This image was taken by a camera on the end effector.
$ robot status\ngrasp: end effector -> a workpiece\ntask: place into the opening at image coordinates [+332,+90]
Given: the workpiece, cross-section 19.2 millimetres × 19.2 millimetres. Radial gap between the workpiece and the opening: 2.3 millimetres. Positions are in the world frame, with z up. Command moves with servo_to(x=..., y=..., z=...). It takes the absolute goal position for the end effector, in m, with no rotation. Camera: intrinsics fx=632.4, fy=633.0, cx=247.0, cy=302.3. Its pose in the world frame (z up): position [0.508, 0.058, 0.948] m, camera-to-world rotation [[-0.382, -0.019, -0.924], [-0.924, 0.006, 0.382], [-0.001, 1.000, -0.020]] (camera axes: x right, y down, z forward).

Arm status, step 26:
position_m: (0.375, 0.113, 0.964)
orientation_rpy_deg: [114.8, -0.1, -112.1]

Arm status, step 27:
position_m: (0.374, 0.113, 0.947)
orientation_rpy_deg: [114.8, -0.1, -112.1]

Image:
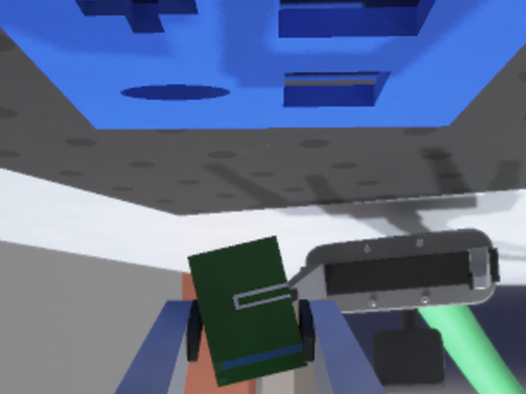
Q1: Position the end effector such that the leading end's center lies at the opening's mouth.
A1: servo_to(x=0.355, y=0.095, z=0.907)
